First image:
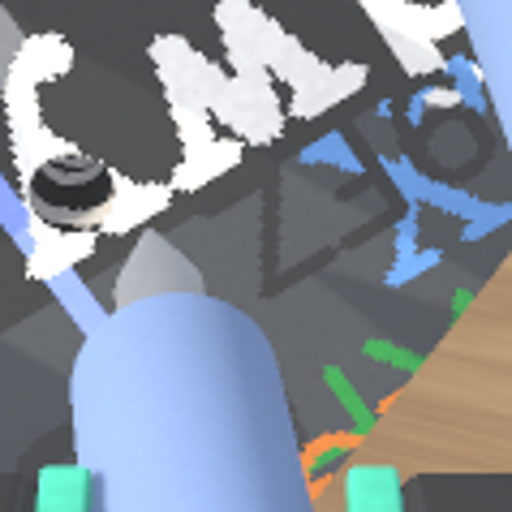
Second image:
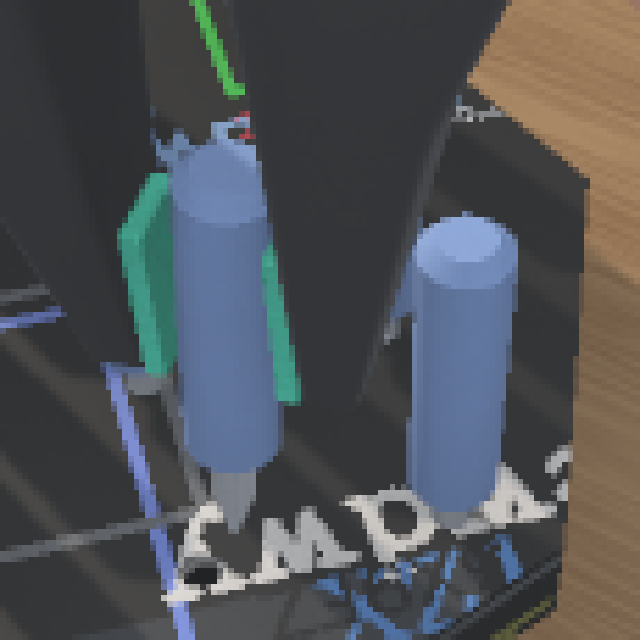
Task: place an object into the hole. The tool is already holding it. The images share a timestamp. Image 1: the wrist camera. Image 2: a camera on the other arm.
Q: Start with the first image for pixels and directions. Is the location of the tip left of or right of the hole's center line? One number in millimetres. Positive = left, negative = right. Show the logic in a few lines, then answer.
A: Tip at (149, 234), hole at (71, 193)
Gap along the axis ≈ 8.4 mm
Pushed straight in, it lands at (147, 176)
Its miss has a component of 75.8 px right
Scale that way ≈ 16.46 px/mm
Offset = 75.8 / 16.46 = 4.6 mm
So: -4.6

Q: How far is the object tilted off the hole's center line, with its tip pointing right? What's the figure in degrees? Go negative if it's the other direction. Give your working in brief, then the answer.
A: Tip at (149, 234)
20 mm back along its center line: (178, 402)
If it were straight, that would be at (156, 399)
The difference has a component of 21.9 px right
At about 19.69 px/mm, that's 21.9 / 19.69 = 1.1 mm
Its back end leans asin(1.1 / 20) = 3° that way, so its tip points left
So: -3

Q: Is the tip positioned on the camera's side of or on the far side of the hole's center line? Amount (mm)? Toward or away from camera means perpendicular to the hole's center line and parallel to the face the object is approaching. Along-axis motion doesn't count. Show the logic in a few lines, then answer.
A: The first image: tip at (149, 234), hole at (71, 193)
The second image: tip at (234, 531), hole at (200, 570)
Let g be the gap along the axis, d the offset away from the first image's camera, and s the offset to the right in the first image
s ≈ 4.6 mm
In the first image it looks 2.3 mm out along the axis: 0.41 g + 0.91 d - 0.03 s = 2.3
In the second image it looks 4.0 mm out along the axis: 0.59 g - 0.72 d - 0.36 s = 4.0
Solving: g = 8.3 mm, d = -1.1 mm
So: 1.1 mm to the camera's side

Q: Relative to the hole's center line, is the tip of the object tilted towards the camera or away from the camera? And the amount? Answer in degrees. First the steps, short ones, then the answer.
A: Tip at (149, 234)
20 mm back along its center line: (178, 402)
If it were straight, that would be at (156, 399)
The difference has a component of 3.5 px away from the camera
At about 17.42 px/mm, that's 3.5 / 17.42 = 0.2 mm
Its back end leans asin(0.2 / 20) = 1° that way, so its tip points towards the camera
So: 1° towards
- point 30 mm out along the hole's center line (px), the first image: (65, 435)
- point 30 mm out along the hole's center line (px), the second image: (178, 408)
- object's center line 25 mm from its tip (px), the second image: (231, 395)
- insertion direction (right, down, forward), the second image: [0.02, 0.54, 0.84]
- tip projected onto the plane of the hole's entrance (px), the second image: (239, 572)

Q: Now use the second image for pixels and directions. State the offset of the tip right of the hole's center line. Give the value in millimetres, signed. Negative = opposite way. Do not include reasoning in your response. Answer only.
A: 4.6

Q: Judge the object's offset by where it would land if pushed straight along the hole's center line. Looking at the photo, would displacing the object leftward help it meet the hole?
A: Yes
